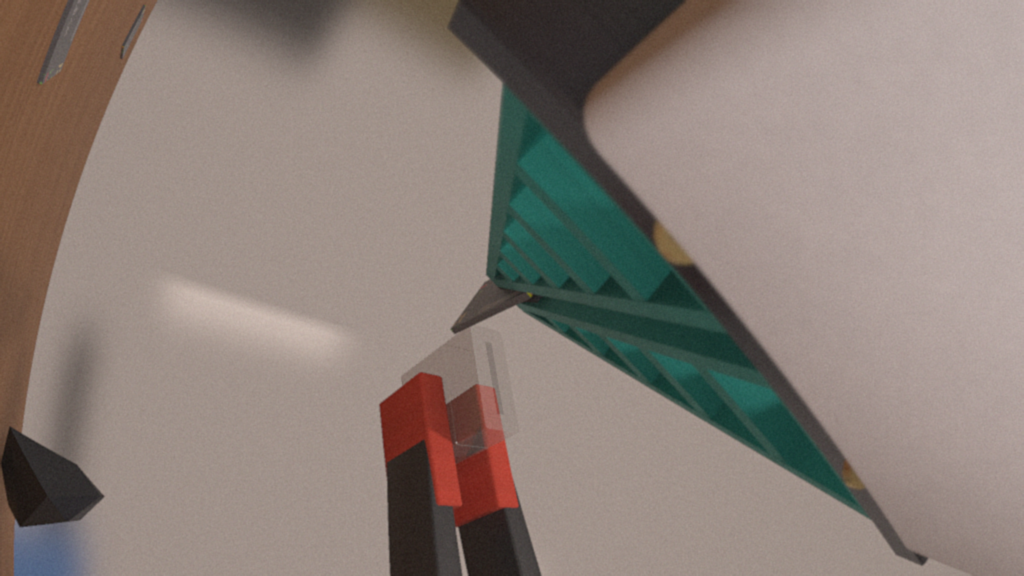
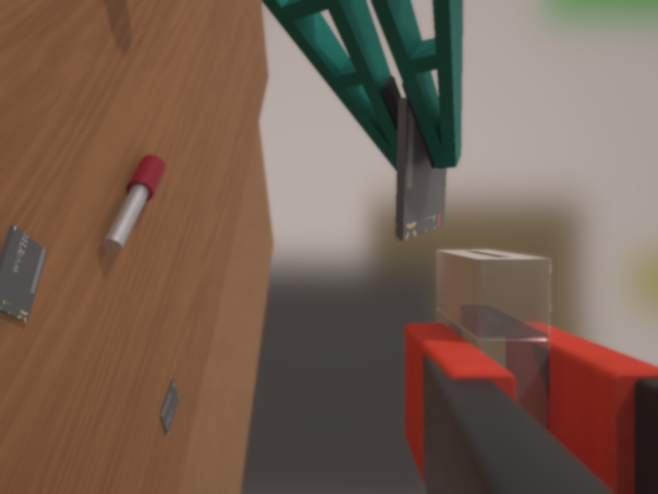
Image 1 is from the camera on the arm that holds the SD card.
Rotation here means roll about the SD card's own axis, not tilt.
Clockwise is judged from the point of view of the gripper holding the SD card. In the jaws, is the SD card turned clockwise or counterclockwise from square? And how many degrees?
clockwise, 0.4°

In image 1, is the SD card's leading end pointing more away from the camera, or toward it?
away
